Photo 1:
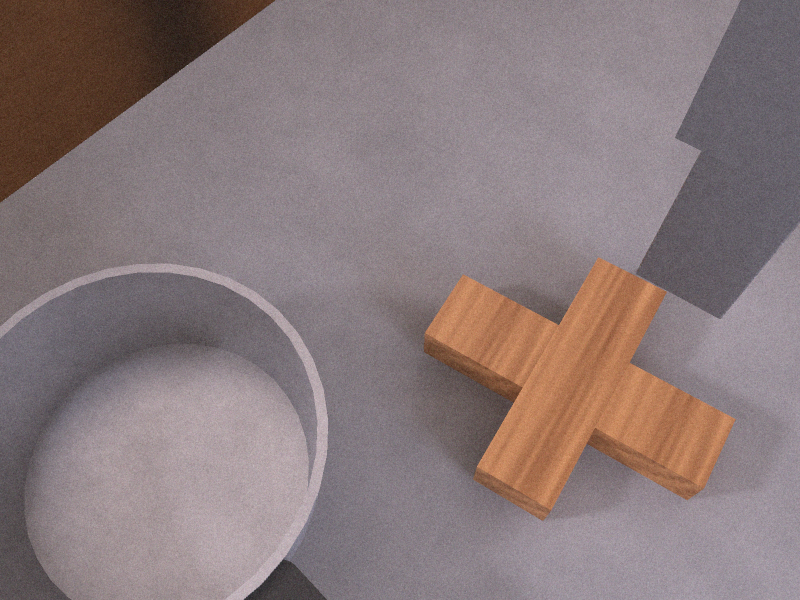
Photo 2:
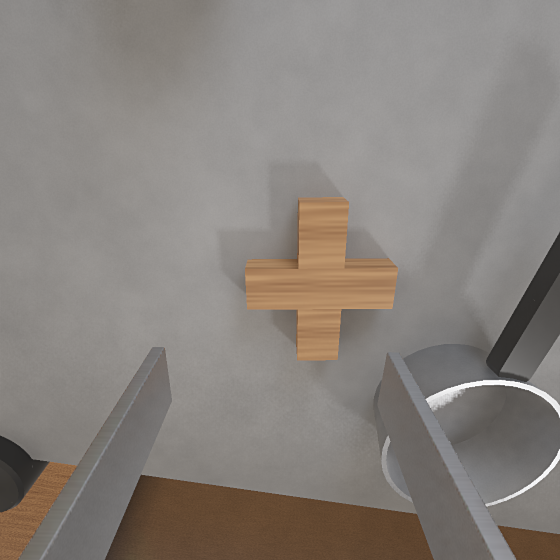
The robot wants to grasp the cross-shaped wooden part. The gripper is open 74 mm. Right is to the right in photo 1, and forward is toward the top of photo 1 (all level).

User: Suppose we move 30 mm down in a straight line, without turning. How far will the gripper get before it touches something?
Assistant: All the way
